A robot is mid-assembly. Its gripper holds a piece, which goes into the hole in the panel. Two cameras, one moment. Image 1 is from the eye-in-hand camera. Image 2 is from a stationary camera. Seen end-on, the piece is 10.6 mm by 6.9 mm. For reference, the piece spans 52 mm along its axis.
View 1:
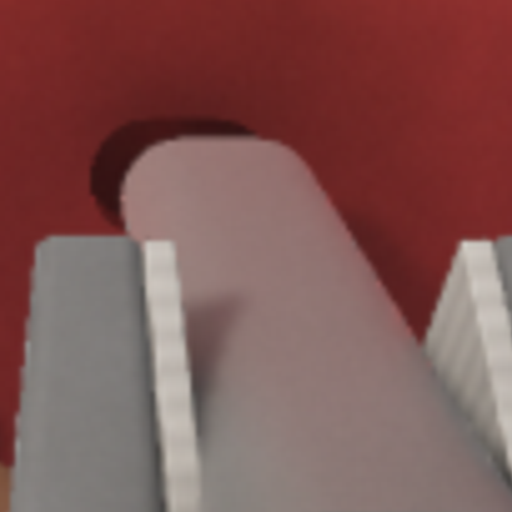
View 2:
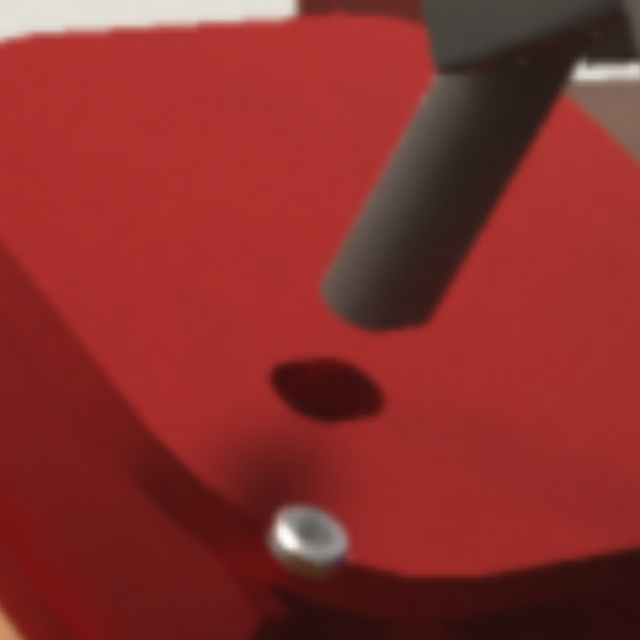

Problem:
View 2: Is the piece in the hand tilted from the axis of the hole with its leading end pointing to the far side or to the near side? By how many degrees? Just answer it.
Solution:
2 deg to the far side

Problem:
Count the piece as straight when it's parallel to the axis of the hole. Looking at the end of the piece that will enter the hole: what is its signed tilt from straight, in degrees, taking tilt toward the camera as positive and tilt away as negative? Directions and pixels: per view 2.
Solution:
-2°

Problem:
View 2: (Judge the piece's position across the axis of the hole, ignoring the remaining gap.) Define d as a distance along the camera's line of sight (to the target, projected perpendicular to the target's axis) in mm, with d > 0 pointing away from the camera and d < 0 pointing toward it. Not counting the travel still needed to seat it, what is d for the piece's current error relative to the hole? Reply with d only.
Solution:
1.2

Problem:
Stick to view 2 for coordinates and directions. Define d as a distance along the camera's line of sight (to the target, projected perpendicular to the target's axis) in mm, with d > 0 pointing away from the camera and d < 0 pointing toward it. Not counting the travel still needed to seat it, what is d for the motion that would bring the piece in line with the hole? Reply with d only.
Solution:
-1.2

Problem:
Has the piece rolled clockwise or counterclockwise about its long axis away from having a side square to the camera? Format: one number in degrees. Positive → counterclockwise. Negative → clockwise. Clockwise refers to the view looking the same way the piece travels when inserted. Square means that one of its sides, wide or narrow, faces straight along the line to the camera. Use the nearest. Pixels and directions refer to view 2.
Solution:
-35

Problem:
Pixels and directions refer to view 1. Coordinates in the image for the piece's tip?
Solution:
(218, 199)

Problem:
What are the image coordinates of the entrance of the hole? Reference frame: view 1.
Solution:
(181, 178)

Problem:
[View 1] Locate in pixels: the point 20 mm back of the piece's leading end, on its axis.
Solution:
(265, 309)

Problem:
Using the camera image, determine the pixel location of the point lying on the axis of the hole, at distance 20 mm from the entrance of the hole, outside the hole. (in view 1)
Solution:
(229, 262)

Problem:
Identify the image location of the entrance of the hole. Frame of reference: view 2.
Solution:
(328, 389)

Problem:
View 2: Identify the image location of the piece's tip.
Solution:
(377, 299)

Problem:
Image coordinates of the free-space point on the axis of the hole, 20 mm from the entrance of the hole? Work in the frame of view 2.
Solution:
(433, 199)

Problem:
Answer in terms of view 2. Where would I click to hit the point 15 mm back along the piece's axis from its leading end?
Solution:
(457, 159)

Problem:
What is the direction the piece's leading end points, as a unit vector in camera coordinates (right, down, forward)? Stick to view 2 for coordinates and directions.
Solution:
[-0.40, 0.76, 0.52]

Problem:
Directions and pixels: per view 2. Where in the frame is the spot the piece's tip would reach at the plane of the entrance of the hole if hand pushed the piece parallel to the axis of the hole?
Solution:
(331, 382)

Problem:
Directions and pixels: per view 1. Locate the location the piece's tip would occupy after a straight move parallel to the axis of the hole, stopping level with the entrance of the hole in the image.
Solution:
(198, 166)

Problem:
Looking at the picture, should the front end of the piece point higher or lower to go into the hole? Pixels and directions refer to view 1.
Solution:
lower

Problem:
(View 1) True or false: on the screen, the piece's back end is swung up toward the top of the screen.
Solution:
False
